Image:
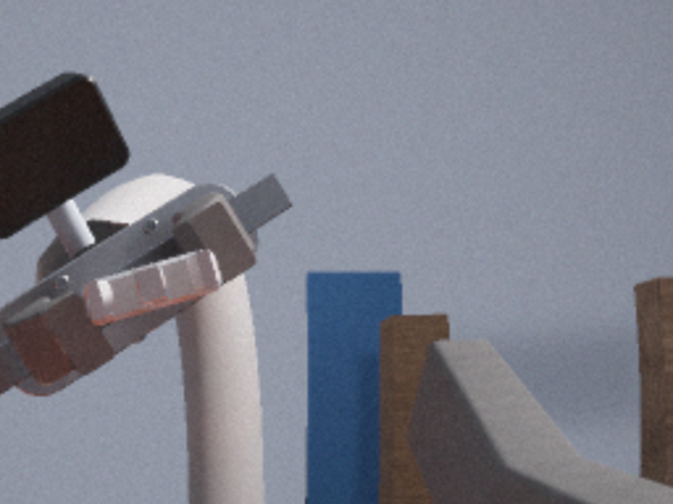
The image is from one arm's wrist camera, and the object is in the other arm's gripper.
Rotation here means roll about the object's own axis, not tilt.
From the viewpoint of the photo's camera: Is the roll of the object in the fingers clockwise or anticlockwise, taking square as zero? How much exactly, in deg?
Clockwise, 17°
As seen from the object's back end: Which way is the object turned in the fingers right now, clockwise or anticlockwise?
Anticlockwise
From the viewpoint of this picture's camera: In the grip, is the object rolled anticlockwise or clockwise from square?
Clockwise
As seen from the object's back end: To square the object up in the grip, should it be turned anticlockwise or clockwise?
Clockwise
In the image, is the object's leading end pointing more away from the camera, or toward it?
Toward
